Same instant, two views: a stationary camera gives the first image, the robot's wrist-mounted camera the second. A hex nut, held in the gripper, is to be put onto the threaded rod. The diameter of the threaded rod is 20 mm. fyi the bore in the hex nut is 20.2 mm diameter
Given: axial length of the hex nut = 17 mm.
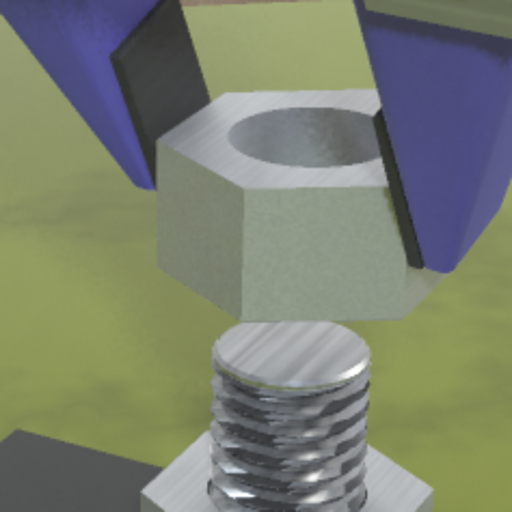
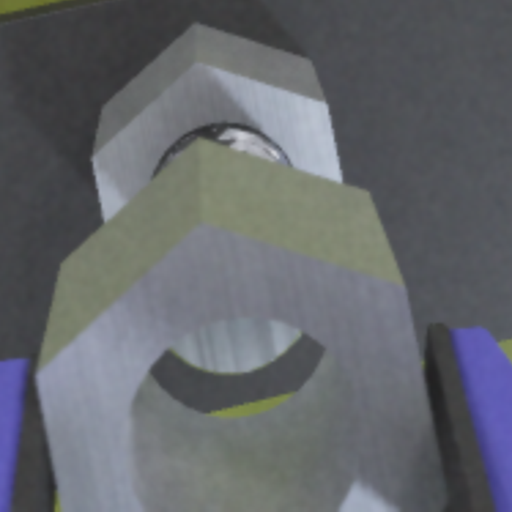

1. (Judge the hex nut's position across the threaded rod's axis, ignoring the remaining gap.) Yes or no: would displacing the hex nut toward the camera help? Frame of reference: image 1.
Yes
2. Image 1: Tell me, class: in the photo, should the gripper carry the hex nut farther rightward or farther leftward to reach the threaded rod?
It should carry it farther leftward.
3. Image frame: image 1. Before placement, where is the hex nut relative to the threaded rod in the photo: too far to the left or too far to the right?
It's too far to the right.
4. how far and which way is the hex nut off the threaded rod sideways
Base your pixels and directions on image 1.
1.7 mm right
